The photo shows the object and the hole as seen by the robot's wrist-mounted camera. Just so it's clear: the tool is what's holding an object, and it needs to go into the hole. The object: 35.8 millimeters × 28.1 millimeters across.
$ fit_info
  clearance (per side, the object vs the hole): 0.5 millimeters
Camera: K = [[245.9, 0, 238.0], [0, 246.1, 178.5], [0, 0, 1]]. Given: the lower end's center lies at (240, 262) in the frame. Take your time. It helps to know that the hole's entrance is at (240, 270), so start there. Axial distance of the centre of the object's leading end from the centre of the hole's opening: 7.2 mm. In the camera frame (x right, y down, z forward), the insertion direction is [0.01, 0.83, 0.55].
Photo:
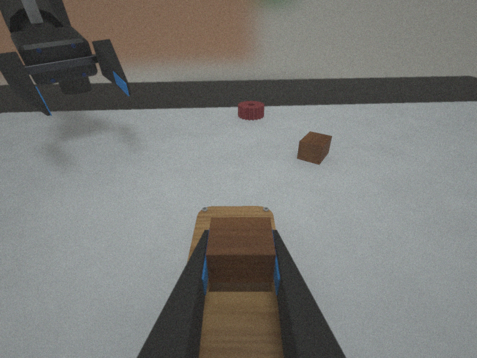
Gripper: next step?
It's lined up and straight, so guide it straight in.
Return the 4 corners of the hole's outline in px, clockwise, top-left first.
(213, 251), (267, 251), (272, 291), (208, 291)
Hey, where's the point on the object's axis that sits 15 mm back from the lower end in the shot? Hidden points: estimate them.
(240, 245)
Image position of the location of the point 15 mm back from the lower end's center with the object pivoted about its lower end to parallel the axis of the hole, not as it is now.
(240, 245)
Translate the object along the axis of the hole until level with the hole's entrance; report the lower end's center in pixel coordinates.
(240, 269)
